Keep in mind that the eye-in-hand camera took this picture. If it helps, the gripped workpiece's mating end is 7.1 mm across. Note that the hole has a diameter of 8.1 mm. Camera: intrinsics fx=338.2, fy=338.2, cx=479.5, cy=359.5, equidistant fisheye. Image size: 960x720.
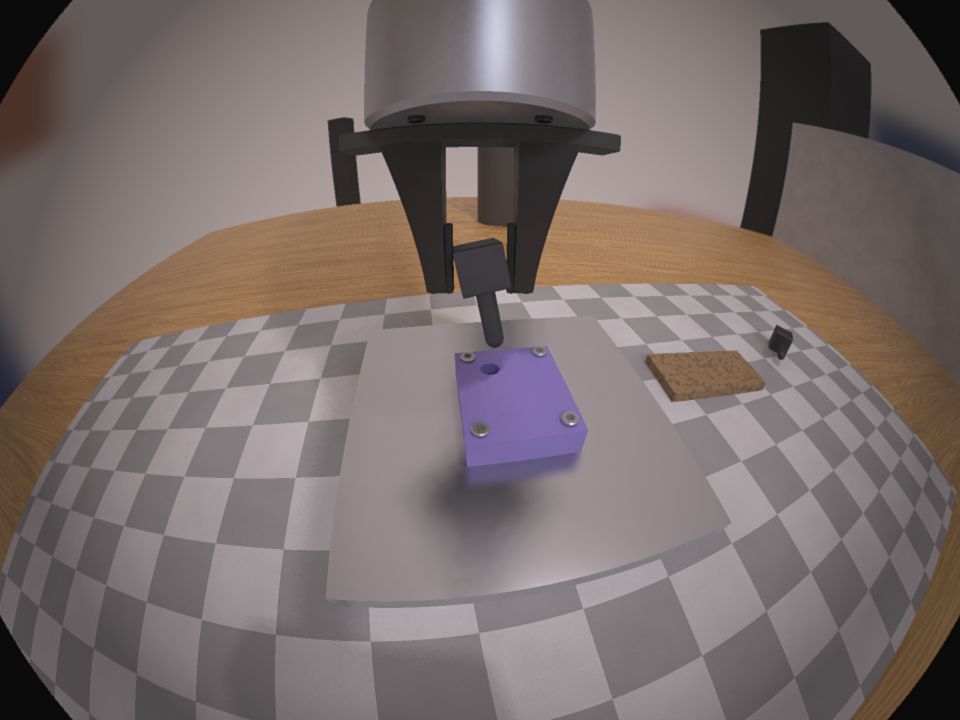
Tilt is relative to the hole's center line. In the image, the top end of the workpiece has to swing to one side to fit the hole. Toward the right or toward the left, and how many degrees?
Toward the right, 12°
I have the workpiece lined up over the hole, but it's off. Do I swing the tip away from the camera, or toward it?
Away from the camera.
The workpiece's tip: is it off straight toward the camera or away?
Toward, by 9°.
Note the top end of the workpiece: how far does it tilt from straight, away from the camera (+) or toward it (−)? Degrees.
9°
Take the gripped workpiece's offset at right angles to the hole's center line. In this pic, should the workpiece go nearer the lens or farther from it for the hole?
Farther
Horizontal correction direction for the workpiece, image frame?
left
